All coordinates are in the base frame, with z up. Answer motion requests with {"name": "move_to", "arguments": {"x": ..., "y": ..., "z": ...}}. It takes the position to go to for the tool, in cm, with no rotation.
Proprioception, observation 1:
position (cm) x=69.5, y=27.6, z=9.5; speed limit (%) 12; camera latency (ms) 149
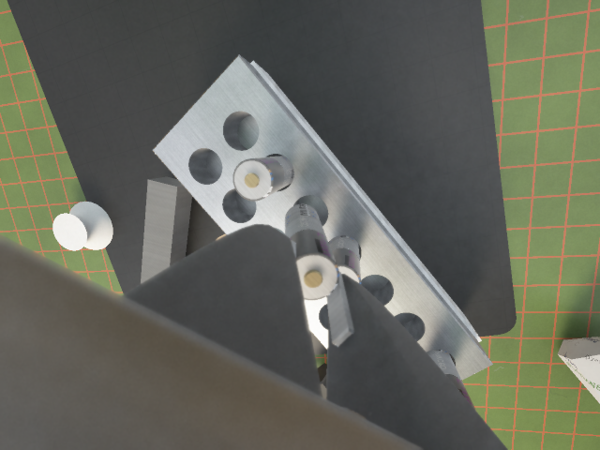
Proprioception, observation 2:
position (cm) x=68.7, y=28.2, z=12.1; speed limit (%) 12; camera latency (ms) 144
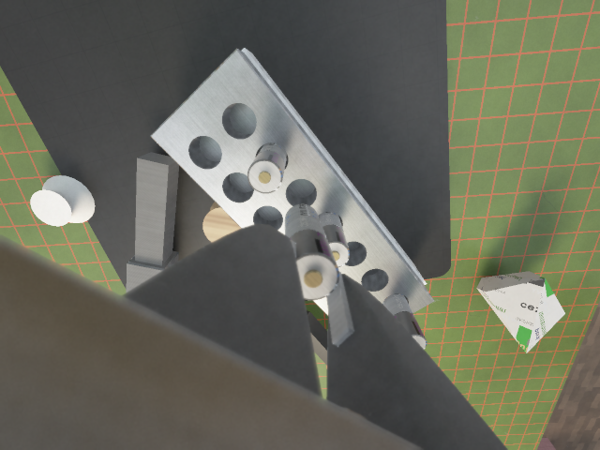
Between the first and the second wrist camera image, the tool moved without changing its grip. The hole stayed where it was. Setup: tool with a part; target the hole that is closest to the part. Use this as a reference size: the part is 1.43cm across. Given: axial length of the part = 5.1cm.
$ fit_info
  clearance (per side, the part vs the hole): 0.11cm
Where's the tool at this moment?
x=68.7, y=28.2, z=12.1
